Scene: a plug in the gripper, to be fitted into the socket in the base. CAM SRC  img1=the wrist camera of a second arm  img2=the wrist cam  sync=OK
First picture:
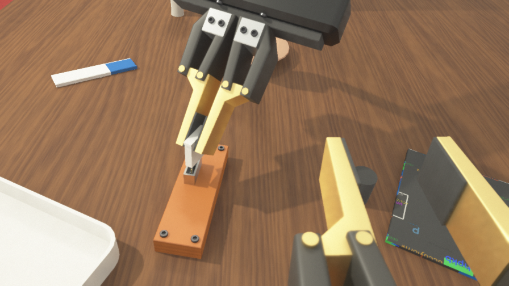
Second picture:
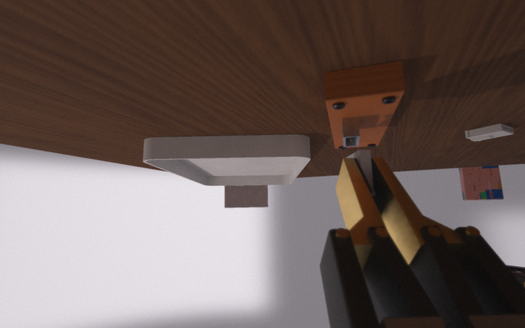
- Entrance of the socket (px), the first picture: (192, 163)
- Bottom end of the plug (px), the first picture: (196, 158)
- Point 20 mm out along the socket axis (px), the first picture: (192, 144)
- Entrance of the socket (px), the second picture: (351, 142)
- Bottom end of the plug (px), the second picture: (357, 153)
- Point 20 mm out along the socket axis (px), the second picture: (353, 177)
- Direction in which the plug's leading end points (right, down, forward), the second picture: [-0.01, -0.99, 0.17]
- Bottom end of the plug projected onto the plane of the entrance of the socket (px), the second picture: (356, 141)
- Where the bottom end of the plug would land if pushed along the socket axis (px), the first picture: (196, 164)
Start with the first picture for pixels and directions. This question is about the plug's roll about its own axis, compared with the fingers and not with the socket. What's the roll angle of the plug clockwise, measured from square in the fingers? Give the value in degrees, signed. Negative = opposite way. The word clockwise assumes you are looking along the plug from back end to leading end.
0
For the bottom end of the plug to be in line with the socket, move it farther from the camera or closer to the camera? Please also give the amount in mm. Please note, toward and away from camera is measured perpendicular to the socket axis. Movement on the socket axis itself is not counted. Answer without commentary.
Farther, 1 mm
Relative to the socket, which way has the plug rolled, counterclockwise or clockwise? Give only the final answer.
Clockwise
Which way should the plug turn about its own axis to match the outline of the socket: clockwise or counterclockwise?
Counterclockwise
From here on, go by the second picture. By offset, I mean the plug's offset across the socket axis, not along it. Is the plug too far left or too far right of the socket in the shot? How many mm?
Right, 3 mm
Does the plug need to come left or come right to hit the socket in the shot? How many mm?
Left, 3 mm
